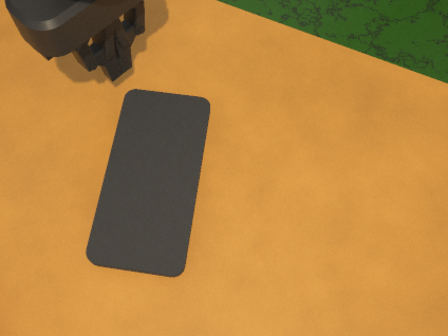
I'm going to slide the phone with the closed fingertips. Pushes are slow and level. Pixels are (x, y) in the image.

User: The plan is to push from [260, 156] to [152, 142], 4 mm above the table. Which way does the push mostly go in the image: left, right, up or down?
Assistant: left

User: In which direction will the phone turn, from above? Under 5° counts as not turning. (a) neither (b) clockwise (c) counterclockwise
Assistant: c
